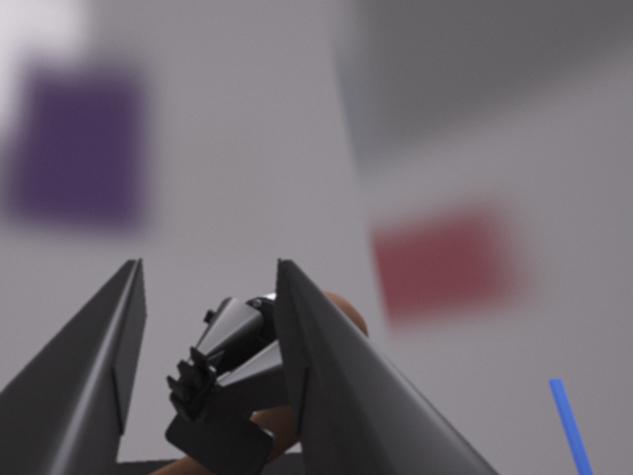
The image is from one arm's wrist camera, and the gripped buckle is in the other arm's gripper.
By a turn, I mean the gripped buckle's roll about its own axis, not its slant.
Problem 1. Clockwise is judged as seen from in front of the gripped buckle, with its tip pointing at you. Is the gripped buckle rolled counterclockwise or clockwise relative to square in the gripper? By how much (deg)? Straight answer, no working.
Clockwise, 4 deg
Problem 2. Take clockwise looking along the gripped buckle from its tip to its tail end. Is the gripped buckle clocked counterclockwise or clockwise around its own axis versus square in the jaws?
Clockwise
